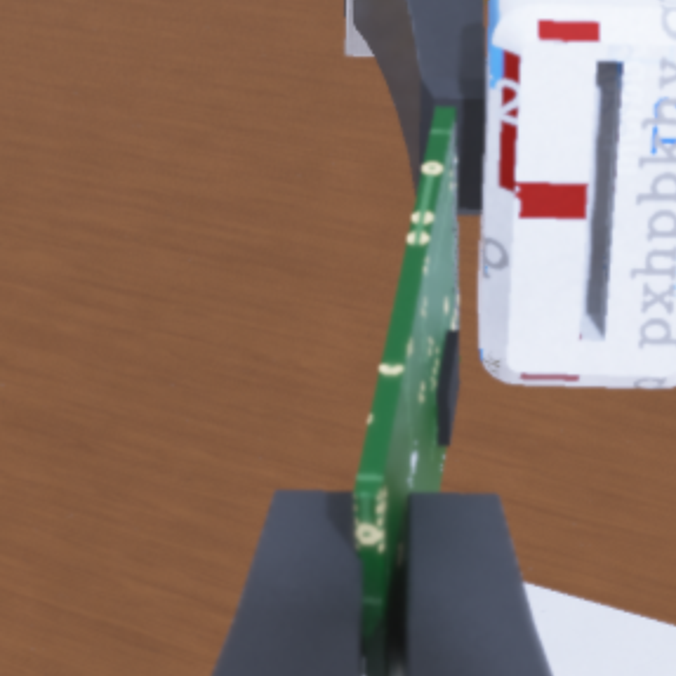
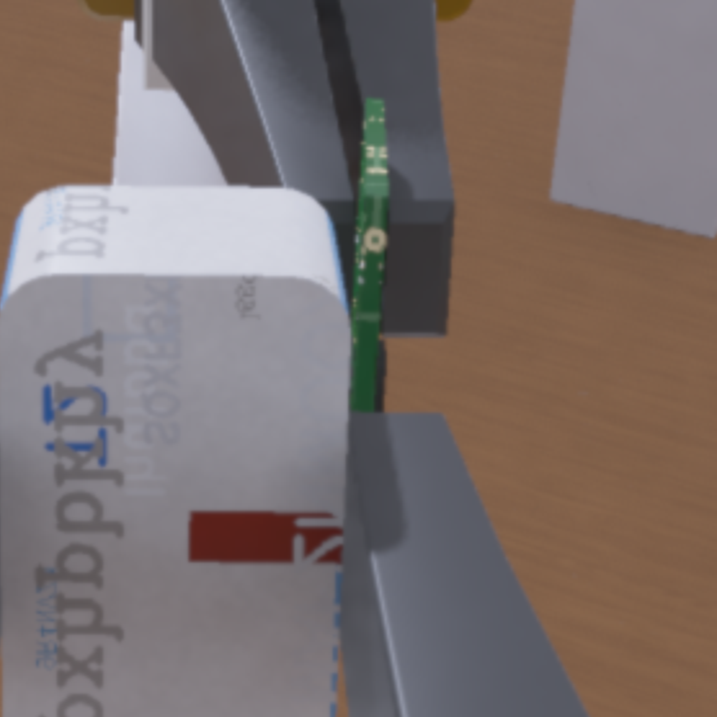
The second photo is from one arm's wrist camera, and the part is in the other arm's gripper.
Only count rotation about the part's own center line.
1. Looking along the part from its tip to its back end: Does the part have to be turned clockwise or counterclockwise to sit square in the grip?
counterclockwise

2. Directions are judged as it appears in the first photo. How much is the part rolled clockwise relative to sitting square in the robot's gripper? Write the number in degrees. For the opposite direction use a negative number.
-2.9

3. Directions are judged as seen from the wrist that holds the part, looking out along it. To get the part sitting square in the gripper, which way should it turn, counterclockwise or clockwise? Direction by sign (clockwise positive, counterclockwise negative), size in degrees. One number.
2.9
